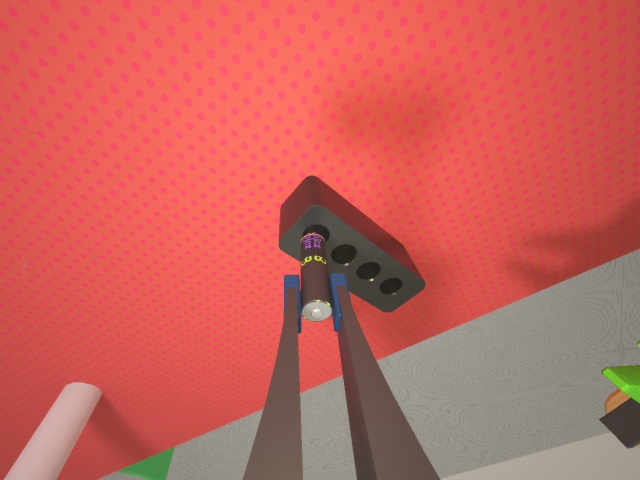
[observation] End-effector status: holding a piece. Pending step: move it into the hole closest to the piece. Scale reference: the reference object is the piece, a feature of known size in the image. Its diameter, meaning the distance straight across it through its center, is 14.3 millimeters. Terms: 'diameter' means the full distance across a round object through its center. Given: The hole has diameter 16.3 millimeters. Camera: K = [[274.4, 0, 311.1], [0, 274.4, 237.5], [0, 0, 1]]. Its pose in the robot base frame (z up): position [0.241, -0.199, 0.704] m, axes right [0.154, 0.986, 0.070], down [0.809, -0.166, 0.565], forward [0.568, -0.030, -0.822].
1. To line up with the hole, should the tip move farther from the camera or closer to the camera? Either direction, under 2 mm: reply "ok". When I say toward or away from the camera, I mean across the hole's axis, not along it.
farther

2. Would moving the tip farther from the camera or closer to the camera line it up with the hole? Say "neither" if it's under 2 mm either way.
farther

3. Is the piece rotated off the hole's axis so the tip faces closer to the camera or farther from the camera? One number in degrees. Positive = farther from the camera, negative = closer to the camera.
-2

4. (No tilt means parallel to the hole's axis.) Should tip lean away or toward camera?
away

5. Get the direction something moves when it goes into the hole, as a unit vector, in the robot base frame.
[0.00, 0.00, -1.00]

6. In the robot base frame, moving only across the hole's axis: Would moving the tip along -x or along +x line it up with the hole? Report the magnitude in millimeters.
4.1 mm +x

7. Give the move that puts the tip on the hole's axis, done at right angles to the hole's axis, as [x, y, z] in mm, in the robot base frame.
[4.1, 2.6, 0.0]

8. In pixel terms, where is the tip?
(312, 242)

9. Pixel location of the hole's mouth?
(316, 236)

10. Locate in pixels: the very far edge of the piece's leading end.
(314, 251)

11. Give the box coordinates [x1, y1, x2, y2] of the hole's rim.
[303, 225, 329, 247]

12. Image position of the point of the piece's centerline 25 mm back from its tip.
(314, 271)

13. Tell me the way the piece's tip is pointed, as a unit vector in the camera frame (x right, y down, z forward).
[-0.03, -0.59, 0.80]

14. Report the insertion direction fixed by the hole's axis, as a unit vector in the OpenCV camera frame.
[-0.07, -0.56, 0.82]

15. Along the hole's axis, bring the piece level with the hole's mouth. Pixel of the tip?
(311, 232)
